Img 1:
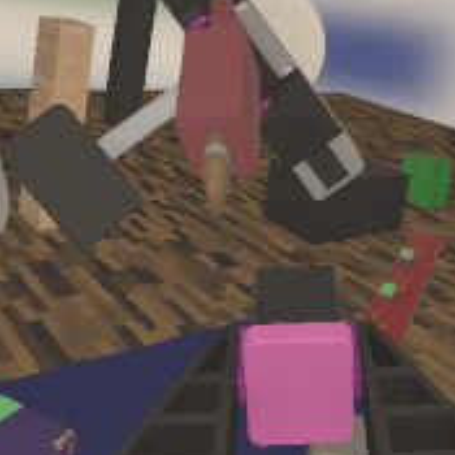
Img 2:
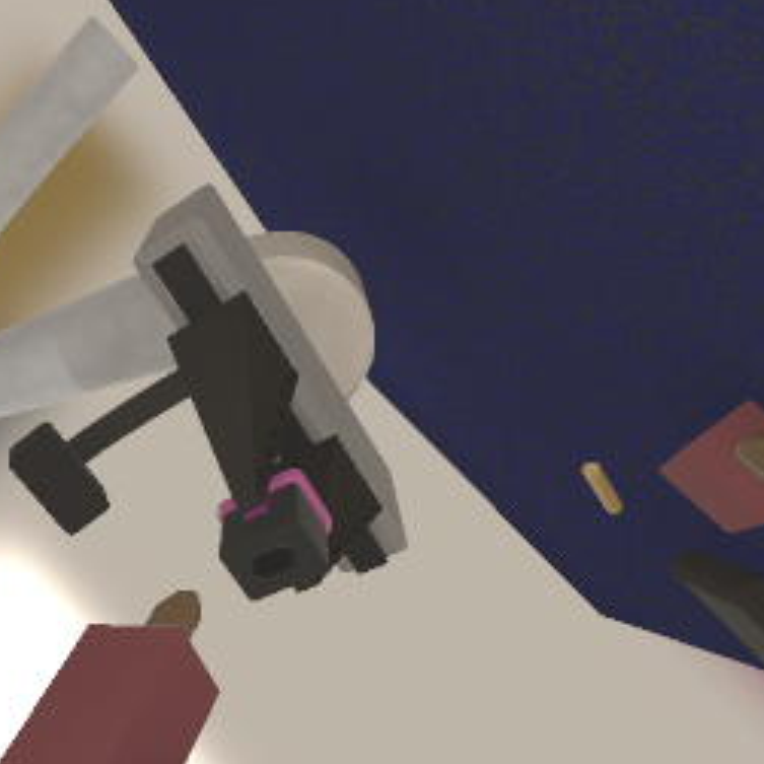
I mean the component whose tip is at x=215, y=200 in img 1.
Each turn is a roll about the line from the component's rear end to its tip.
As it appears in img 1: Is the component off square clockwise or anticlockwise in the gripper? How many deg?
Clockwise, 31.4°

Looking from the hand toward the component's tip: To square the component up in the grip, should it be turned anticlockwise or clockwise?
Clockwise

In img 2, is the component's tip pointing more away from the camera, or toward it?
Away

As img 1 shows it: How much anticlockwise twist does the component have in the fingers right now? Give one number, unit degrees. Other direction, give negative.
-31.4
